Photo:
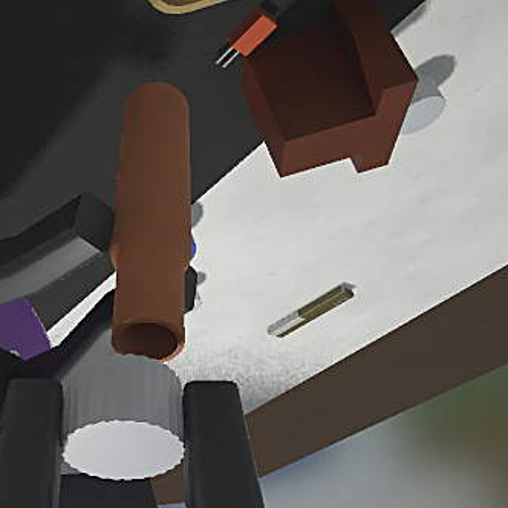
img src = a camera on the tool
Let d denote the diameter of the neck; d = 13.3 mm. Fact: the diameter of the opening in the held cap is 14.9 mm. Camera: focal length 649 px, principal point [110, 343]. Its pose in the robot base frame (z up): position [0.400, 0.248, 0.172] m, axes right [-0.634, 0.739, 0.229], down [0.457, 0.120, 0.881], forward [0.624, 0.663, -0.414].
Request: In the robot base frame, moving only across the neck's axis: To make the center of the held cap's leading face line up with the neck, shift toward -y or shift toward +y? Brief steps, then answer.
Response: Move to the right ≈ 3.9 mm, along [-0.63, 0.72, 0.29]
Move away from the viewer ≈ -2.7 mm, along [0.77, 0.59, 0.24]
y: 3.9 × 0.72 + -2.7 × 0.59 = 1.2 mm
=> +y
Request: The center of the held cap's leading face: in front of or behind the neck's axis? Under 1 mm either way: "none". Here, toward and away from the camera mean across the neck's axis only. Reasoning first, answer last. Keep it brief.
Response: Leading end at [123, 388], neck at [147, 342]
Gap along the axis ≈ 8.4 mm
Pushed straight on, it lands at [125, 350]
Its miss has a component of 9.4 px away from the viewer
Scale that way ≈ 3.48 px/mm
Offset = 9.4 / 3.48 = 2.7 mm
=> behind
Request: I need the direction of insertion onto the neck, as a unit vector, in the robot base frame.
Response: [0.00, 0.37, -0.93]
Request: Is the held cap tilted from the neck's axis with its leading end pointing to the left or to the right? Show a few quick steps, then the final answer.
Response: Leading end at [123, 388]
10 mm back along its center line: [122, 438]
If it were straight, that would be at [119, 437]
The difference has a component of 2.8 px to the right
At about 6.06 px/mm, that's 2.8 / 6.06 = 0.5 mm
Its back end leans asin(0.5 / 10) = 3° that way, so its leading end points to the left
=> left
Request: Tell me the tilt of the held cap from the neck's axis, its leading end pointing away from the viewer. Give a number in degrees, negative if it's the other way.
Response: -2
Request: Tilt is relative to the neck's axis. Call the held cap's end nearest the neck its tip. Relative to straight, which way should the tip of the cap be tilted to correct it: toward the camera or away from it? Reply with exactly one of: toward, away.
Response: away
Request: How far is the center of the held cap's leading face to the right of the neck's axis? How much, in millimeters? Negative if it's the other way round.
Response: -3.9
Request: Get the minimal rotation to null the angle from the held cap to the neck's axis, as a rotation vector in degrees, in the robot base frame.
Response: [3, 0, 0]
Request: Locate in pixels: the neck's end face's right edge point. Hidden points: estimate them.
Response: [184, 344]
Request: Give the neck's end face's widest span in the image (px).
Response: 74 px
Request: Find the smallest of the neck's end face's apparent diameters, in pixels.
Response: 47 px
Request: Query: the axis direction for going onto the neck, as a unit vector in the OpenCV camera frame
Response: [0.06, -0.77, 0.63]
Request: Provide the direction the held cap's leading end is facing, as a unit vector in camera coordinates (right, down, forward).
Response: [0.02, -0.79, 0.61]
